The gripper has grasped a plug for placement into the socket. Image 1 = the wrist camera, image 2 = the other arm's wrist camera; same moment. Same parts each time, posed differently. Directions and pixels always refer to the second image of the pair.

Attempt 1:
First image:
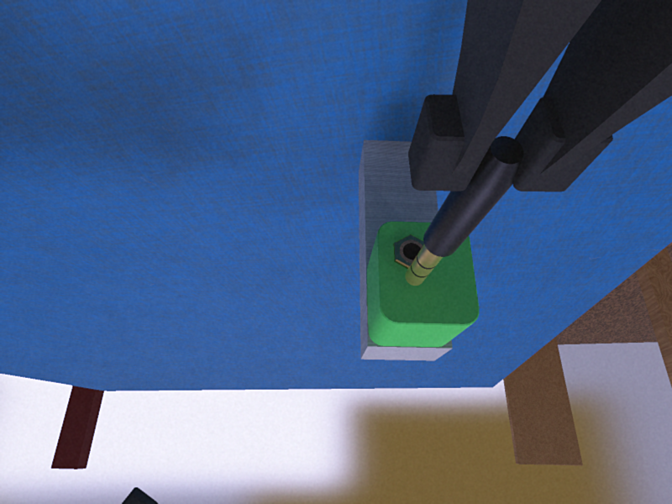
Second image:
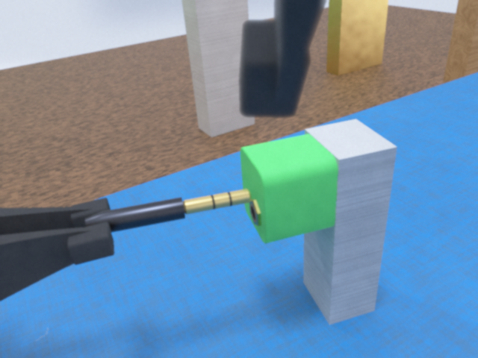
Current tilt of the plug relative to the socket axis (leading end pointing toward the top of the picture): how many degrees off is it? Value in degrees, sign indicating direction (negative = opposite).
-2

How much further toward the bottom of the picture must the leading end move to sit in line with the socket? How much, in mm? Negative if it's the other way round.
8.1

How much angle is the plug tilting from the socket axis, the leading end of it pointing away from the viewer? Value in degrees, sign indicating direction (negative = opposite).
0
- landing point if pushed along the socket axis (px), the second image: (252, 194)

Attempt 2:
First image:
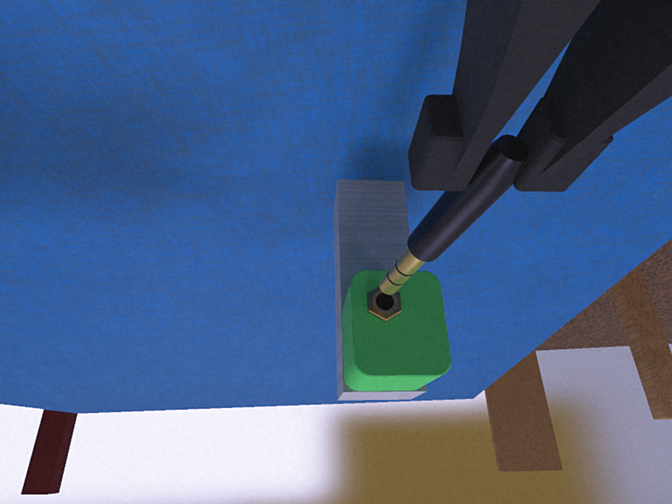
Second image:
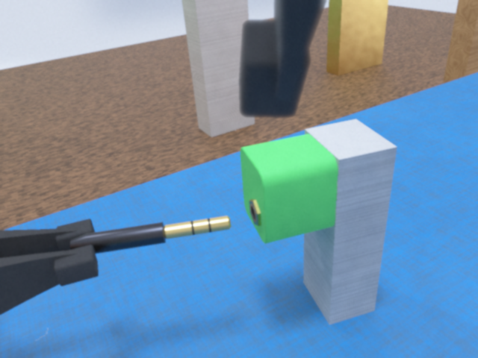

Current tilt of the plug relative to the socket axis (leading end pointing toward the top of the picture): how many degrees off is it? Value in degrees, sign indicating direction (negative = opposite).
-5

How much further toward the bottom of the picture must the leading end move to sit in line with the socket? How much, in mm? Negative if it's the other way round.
-1.7

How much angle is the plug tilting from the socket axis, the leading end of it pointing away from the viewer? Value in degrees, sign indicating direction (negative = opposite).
-7
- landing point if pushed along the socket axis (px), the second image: (254, 216)
